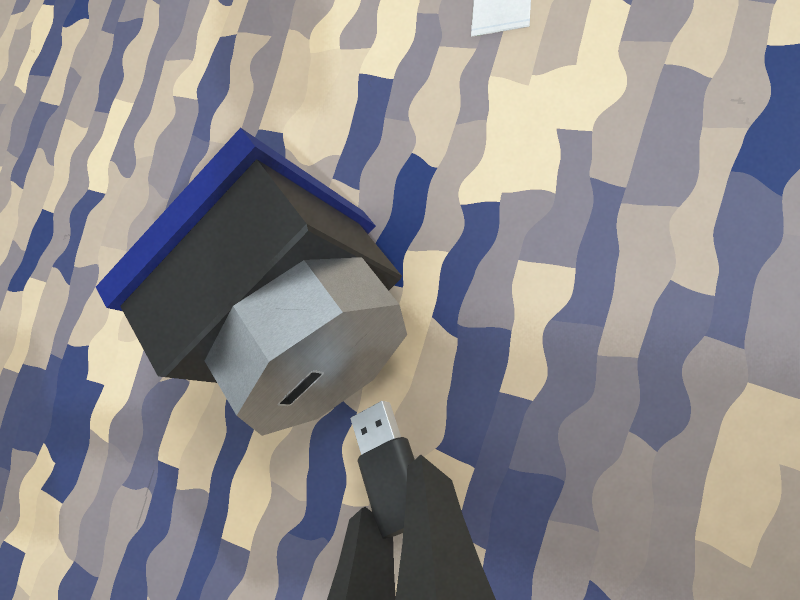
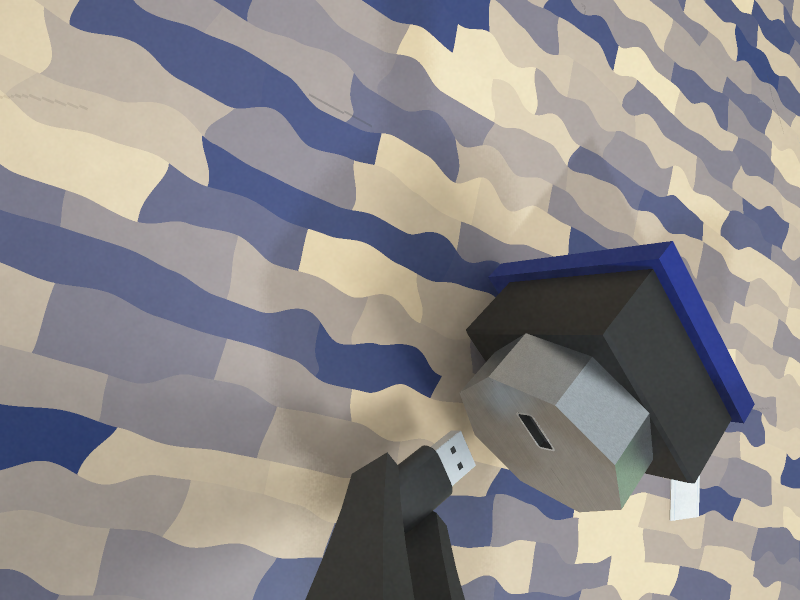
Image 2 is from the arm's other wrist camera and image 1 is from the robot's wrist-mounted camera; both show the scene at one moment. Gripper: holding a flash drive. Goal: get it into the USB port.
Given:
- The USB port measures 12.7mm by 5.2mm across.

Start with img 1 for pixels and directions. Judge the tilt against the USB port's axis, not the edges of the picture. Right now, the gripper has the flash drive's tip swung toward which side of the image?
Right
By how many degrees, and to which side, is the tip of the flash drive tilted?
17° to the right
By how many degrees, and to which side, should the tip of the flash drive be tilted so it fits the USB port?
17° to the left
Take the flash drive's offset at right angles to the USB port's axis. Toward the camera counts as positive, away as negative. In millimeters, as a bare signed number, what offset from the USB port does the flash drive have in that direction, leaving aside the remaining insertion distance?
-22.3
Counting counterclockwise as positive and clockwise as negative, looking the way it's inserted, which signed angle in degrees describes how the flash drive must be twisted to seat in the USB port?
-3°
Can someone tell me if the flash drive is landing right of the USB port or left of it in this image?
It's landing right of it.
